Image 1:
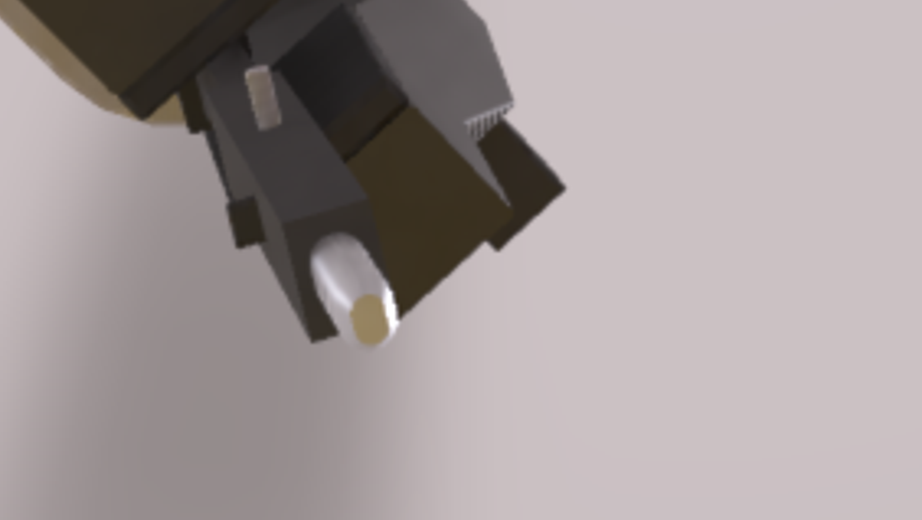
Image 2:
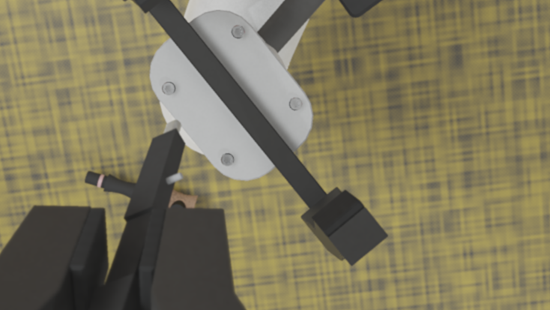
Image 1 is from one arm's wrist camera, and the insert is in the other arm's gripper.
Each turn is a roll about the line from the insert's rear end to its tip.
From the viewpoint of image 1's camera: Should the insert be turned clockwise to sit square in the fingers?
no
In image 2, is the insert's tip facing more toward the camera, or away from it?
away
